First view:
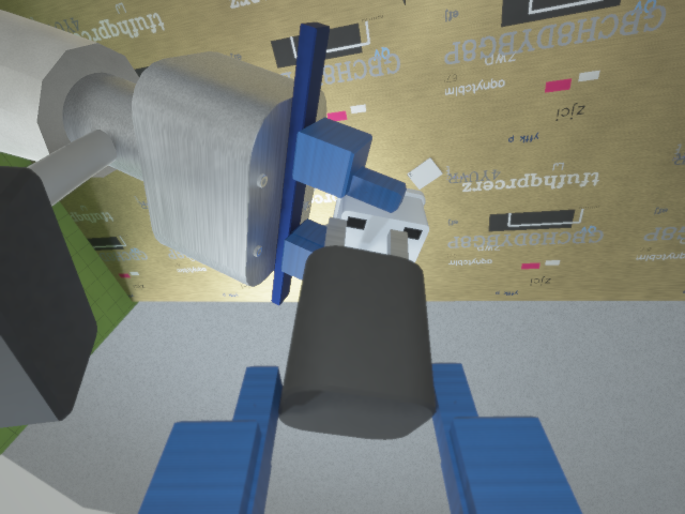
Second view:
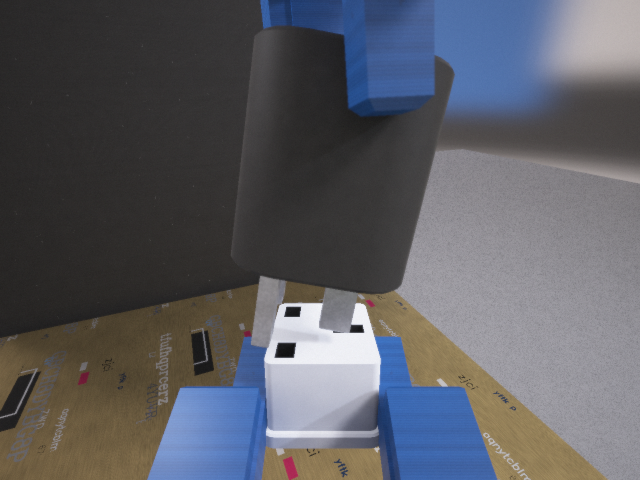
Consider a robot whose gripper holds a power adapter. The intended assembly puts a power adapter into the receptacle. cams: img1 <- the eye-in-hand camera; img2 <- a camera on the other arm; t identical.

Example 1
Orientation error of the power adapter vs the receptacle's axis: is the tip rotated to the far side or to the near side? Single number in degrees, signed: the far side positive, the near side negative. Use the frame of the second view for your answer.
1

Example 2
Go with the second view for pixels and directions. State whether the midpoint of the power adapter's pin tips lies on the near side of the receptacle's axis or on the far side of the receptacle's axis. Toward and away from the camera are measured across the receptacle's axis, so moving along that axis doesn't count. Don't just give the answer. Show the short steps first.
The second view: tip at (305, 323), receptacle at (322, 328)
The first view: tip at (361, 244), receptacle at (377, 247)
Let g be the gap along the axis, d the offset away from the second view's camera, and s the offset to the right in the second view
s ≈ -4.6 mm
In the second view it looks 1.3 mm out along the axis: 0.87 g + 0.48 d + 0.01 s = 1.3
In the first view it looks -6.2 mm across the axis (right is positive): 0.96 d - 0.29 s = -6.2
Solving: g = 5.9 mm, d = -7.8 mm
Answer: Near side

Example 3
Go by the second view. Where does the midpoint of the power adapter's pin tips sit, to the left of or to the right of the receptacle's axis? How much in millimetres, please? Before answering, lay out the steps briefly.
Tip at (305, 323), receptacle at (322, 328)
Gap along the axis ≈ 5.9 mm
Pushed straight in, it lands at (305, 343)
Its miss has a component of 16.5 px left
Scale that way ≈ 3.58 px/mm
Offset = 16.5 / 3.58 = 4.6 mm
Answer: Left, 4.6 mm

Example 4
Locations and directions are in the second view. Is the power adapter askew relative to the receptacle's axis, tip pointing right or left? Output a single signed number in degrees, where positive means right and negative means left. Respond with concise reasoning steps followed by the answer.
Tip at (305, 323)
50 mm back along its center line: (341, 126)
If it were straight, that would be at (302, 122)
The difference has a component of 38.2 px right
At about 4.43 px/mm, that's 38.2 / 4.43 = 8.6 mm
Its tail end leans asin(8.6 / 50) = 10° that way, so its tip points left
Answer: -10

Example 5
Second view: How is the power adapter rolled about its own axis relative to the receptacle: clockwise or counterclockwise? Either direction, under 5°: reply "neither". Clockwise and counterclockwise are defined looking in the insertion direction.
neither

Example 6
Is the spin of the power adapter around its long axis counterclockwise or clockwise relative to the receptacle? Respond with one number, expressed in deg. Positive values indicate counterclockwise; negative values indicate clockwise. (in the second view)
-1

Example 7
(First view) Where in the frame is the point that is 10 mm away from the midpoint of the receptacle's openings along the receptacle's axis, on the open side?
(378, 264)

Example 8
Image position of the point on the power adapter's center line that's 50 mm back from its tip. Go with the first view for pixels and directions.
(354, 373)

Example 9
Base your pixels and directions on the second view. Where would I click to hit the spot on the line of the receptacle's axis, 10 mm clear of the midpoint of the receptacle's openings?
(322, 296)

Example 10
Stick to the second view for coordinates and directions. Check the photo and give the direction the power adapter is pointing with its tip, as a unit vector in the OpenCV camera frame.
[-0.17, 0.95, 0.26]

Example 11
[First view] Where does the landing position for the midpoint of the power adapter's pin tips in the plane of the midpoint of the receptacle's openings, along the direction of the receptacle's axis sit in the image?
(360, 235)

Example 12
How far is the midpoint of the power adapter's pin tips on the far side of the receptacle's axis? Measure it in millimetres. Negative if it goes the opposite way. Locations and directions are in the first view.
-6.5

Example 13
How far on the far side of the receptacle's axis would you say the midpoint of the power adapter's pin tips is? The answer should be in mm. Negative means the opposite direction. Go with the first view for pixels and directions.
-6.5
